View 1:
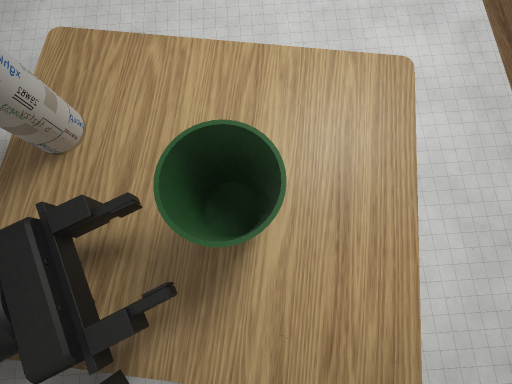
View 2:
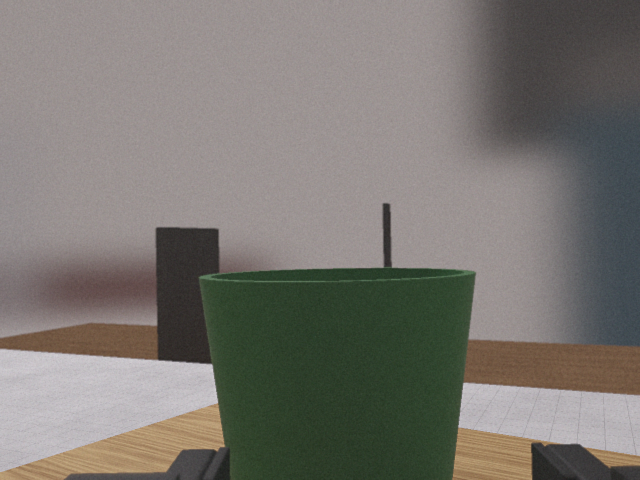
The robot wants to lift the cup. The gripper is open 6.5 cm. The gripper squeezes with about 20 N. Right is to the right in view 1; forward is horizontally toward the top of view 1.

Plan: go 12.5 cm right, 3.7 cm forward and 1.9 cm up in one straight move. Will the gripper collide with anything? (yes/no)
yes
